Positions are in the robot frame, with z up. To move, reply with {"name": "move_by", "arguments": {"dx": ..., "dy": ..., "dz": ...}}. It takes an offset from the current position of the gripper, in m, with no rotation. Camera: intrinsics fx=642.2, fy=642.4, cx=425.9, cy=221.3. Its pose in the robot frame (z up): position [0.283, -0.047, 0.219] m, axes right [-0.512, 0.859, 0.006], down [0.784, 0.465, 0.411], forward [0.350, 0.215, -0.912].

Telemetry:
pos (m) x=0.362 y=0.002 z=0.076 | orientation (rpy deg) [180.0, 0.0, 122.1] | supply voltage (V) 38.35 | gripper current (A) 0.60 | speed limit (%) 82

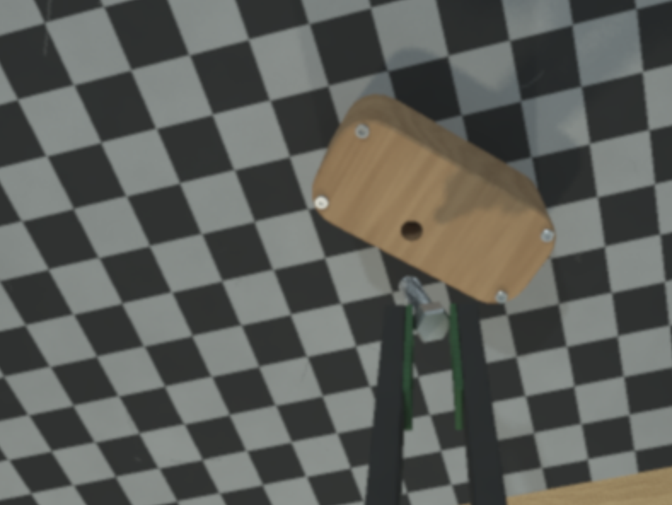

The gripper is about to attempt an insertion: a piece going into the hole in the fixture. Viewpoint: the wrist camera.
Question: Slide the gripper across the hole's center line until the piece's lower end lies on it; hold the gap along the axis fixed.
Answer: {"name": "move_by", "arguments": {"dx": -0.005, "dy": -0.002, "dz": 0.000}}
